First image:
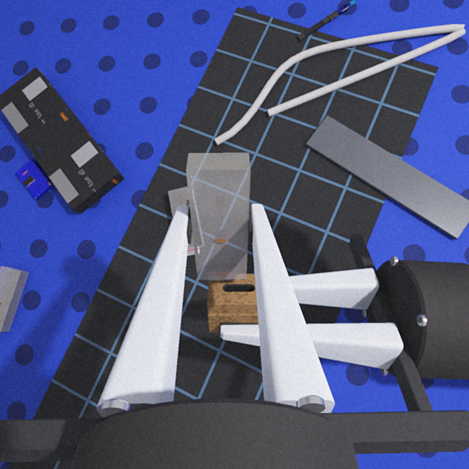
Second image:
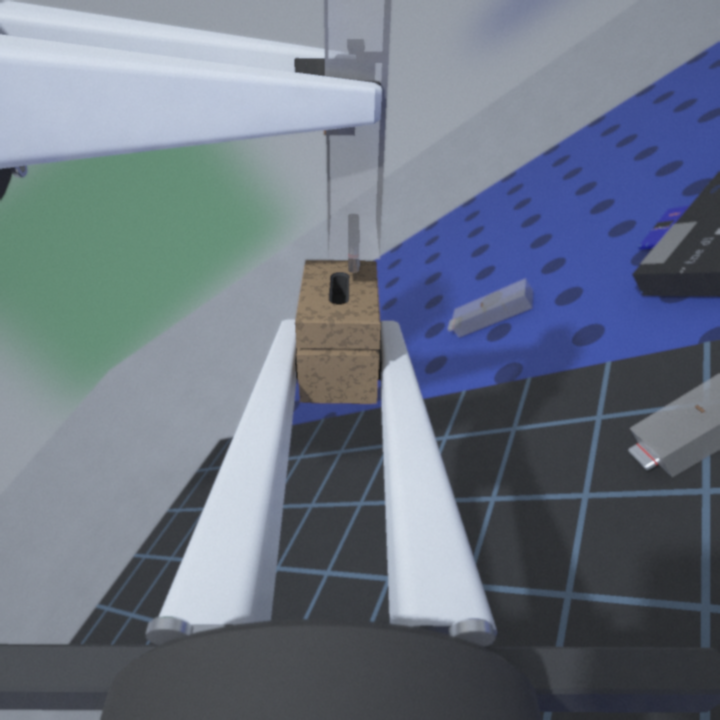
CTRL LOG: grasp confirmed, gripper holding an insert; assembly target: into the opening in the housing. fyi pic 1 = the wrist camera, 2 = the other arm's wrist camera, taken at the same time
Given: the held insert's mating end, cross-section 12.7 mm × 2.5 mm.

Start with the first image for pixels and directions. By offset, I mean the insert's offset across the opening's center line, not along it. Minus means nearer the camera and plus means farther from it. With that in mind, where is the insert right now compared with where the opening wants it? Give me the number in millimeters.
+3.1 mm
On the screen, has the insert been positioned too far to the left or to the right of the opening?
It has been positioned too far to the left.
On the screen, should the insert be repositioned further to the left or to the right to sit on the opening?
It should be repositioned further to the right.
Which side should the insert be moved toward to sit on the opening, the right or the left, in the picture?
right
